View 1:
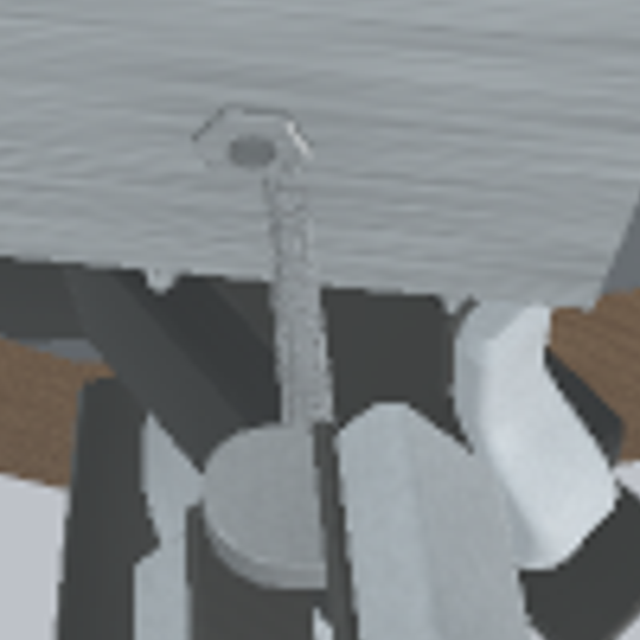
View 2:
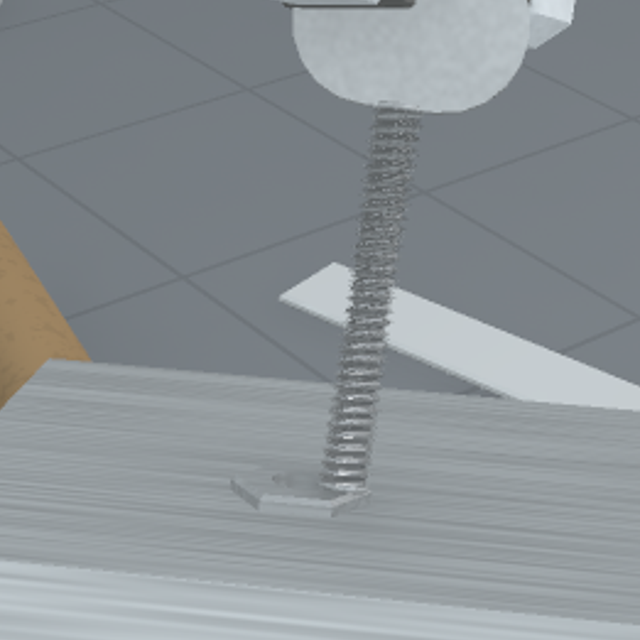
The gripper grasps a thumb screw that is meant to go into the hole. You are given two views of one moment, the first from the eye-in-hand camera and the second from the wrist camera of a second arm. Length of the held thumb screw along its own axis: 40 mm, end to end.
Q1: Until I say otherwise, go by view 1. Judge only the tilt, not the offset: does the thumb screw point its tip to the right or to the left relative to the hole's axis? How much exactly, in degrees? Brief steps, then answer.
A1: Tip at (284,179)
30 mm back along its center line: (312,459)
If it were straight, that would be at (283,501)
The difference has a component of 28.2 px to the right
At about 13.44 px/mm, that's 28.2 / 13.44 = 2.1 mm
Its tail end leans asin(2.1 / 30) = 4° that way, so its tip points to the left
Answer: 4° left

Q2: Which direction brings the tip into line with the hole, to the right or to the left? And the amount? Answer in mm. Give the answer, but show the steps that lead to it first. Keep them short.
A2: Tip at (284,179), hole at (251,152)
Gap along the axis ≈ 0.5 mm
Pushed straight in, it lands at (284,175)
Its miss has a component of 33.2 px to the right
Scale that way ≈ 11.12 px/mm
Offset = 33.2 / 11.12 = 3.0 mm
Answer: 3.0 mm left

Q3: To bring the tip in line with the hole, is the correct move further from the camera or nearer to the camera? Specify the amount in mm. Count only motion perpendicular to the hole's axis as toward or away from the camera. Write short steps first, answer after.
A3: View 1: tip at (284,179), hole at (251,152)
View 2: tip at (342,489), hole at (301,480)
Let g be the gap along the axis, d the offset away from view 1's camera, and s the offset to the right in view 1
s ≈ 3.0 mm
In view 1 it looks 2.3 mm out along the axis: 0.78 g + 0.63 d - 0.01 s = 2.3
In view 2 it looks -0.4 mm out along the axis: 0.96 g - 0.29 d + 0.01 s = -0.4
Solving: g = 0.5 mm, d = 3.1 mm
Answer: 3.1 mm nearer

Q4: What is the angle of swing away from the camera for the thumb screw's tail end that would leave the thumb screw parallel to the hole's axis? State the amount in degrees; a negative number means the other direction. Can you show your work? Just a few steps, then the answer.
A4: Tip at (284,179)
30 mm back along its center line: (312,459)
If it were straight, that would be at (283,501)
The difference has a component of 36.1 px nearer to the camera
At about 6.84 px/mm, that's 36.1 / 6.84 = 5.3 mm
Its tail end leans asin(5.3 / 30) = 10° that way, so its tip points further from the camera
Answer: +10
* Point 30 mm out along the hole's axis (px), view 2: (333,76)
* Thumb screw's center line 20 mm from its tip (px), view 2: (382,219)
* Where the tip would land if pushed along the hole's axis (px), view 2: (341,495)

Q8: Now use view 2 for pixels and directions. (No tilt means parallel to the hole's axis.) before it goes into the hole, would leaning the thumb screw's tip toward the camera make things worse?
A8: yes

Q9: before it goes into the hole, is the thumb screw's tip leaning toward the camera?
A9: yes
